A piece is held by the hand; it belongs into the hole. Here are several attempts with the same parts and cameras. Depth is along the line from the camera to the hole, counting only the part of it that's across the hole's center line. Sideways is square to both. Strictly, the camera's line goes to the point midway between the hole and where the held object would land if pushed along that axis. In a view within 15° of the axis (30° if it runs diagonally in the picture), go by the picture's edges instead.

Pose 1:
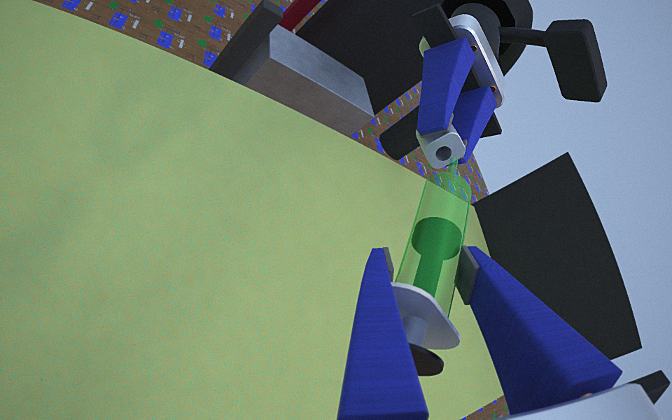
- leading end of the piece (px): x=453, y=160
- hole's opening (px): x=443, y=153
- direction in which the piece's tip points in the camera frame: [0.36, -0.70, 0.62]

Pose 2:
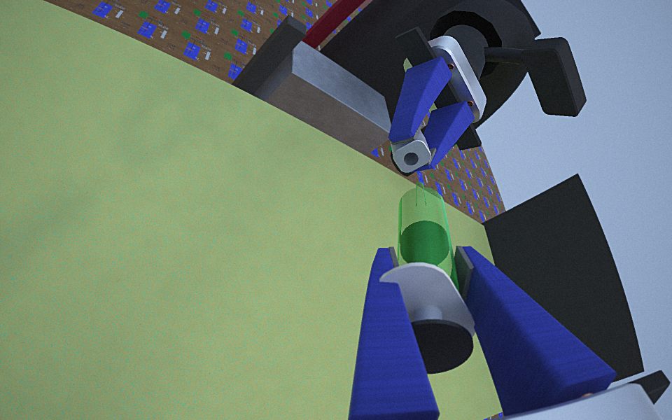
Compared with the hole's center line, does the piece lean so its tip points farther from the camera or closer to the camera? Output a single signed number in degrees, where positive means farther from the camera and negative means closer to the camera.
5.0
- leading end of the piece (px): x=419, y=184
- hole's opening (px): x=411, y=159
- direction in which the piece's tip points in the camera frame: [0.16, -0.53, 0.83]

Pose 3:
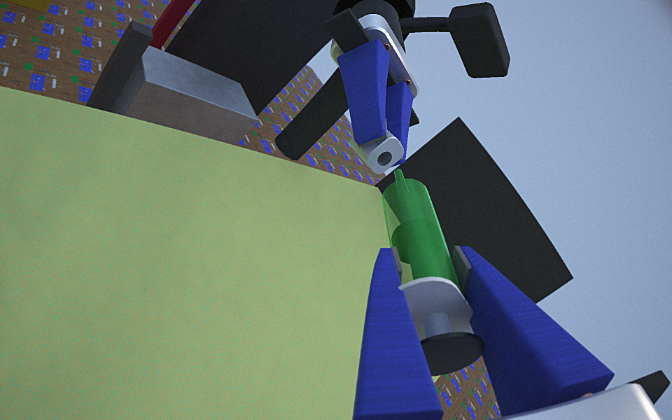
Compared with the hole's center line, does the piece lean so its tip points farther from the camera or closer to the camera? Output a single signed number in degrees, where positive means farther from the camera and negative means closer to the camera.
14.7
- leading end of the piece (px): x=397, y=171
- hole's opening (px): x=384, y=158
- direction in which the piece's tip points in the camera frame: [-0.01, -0.62, 0.78]

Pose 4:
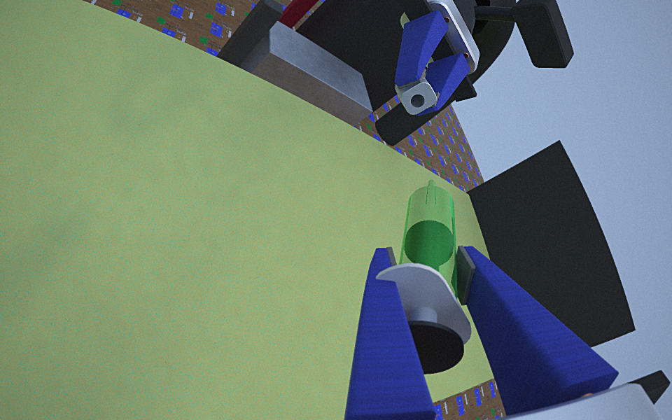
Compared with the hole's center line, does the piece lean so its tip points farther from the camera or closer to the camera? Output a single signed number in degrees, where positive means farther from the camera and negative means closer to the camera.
11.4
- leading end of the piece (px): x=431, y=182
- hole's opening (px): x=417, y=101
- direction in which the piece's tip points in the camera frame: [0.24, -0.54, 0.80]

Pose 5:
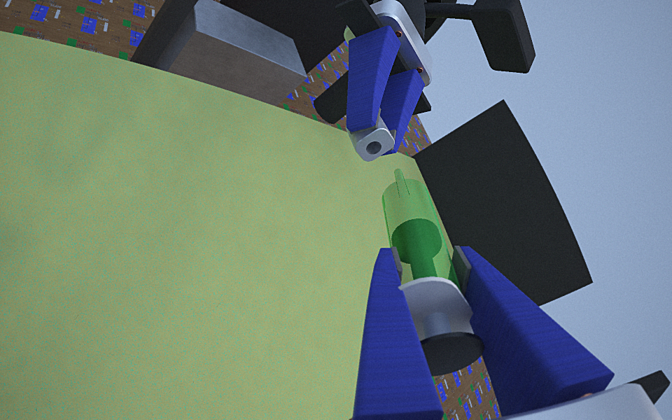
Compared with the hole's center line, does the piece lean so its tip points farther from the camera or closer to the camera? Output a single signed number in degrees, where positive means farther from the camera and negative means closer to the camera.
11.5
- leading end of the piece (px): x=397, y=171
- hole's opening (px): x=373, y=147
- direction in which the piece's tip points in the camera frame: [-0.01, -0.62, 0.78]

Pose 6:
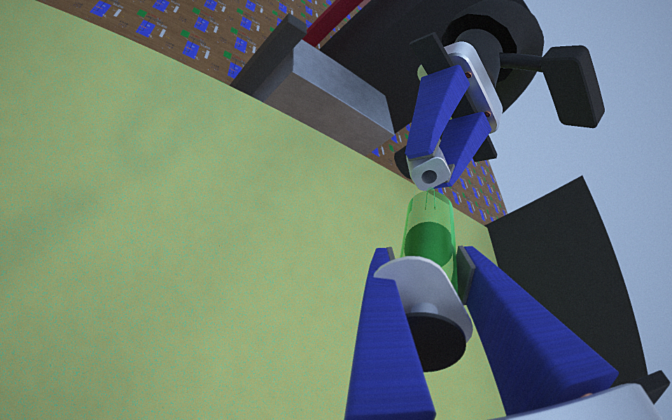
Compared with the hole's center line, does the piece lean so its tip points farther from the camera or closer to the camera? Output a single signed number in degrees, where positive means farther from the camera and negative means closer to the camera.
9.7
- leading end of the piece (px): x=430, y=190
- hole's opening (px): x=429, y=177
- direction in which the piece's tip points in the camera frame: [0.24, -0.48, 0.84]

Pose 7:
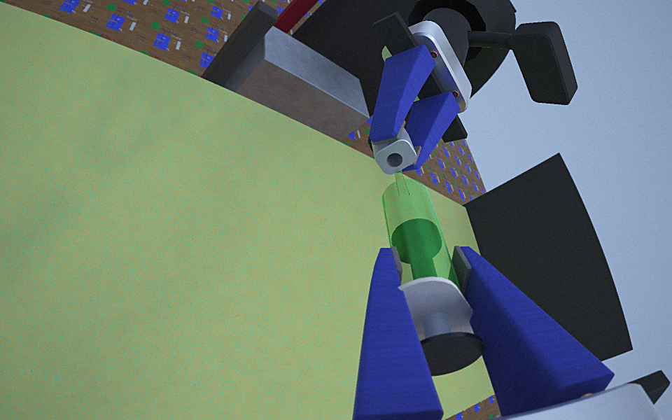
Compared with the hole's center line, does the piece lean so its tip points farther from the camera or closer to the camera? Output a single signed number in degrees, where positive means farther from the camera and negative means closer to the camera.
0.0
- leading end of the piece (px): x=397, y=171
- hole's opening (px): x=394, y=160
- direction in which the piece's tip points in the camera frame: [-0.01, -0.62, 0.78]

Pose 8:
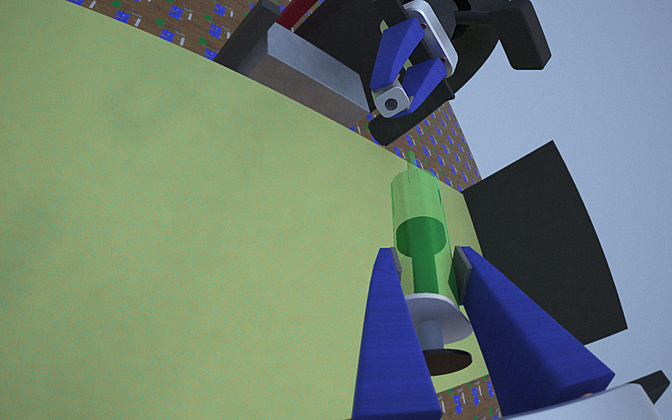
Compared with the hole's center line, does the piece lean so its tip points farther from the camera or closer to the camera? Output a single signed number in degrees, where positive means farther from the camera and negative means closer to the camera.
-7.3
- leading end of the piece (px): x=410, y=154
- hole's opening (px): x=391, y=104
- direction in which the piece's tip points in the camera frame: [0.06, -0.75, 0.66]
